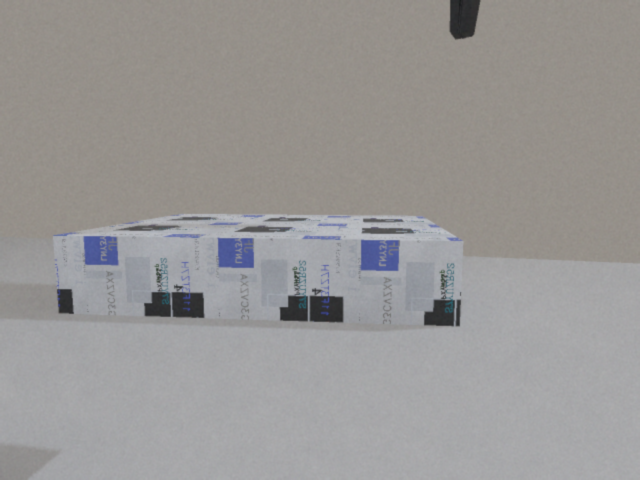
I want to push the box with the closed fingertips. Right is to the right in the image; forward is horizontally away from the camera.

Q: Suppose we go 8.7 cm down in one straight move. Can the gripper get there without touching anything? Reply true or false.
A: true
